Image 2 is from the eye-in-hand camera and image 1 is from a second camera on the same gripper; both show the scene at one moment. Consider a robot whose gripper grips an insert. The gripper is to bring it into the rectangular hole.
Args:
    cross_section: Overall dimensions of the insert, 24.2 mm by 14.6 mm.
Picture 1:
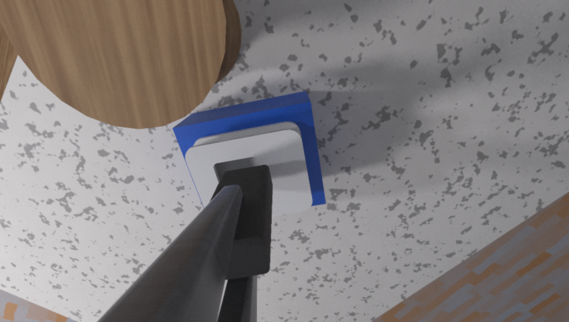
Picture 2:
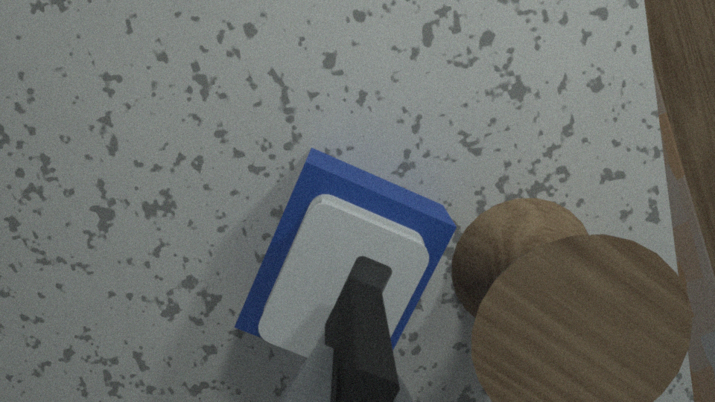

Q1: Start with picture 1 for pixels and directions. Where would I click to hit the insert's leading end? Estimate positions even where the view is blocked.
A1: (248, 180)
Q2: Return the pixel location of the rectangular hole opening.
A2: (238, 172)
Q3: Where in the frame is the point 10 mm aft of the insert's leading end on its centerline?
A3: (246, 189)
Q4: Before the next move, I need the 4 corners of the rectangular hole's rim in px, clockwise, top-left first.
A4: (212, 164), (257, 155), (263, 180), (220, 188)
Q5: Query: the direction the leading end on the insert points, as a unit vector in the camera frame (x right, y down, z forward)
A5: [-0.03, -0.36, 0.93]
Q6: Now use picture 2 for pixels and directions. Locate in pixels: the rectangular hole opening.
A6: (363, 288)
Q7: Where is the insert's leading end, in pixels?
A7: (353, 309)
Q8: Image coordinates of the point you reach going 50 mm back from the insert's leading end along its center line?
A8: (359, 392)
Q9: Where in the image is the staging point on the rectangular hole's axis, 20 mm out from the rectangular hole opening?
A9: (364, 310)
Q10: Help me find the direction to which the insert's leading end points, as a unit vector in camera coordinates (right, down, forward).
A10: [-0.05, -0.31, 0.95]
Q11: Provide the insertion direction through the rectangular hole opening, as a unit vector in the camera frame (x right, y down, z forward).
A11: [-0.01, -0.26, 0.97]
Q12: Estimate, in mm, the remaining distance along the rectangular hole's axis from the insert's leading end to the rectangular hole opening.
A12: 8.2 mm
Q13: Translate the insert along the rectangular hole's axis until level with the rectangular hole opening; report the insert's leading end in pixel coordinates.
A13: (353, 300)
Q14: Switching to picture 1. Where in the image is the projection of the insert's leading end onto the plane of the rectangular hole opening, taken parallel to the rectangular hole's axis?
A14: (250, 173)
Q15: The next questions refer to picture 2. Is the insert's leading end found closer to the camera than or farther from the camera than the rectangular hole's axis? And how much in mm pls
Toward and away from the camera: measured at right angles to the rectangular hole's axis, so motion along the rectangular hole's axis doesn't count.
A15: farther, 4.9 mm
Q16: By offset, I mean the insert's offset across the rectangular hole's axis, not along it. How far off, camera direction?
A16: 4.9 mm too far from the camera.
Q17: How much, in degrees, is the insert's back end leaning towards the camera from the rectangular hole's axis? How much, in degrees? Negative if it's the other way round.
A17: -3
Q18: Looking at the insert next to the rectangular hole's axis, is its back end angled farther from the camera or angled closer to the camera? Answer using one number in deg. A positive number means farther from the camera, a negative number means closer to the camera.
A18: 3
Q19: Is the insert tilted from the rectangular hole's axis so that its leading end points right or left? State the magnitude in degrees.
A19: left, 2°
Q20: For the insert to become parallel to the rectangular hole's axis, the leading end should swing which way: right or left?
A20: right
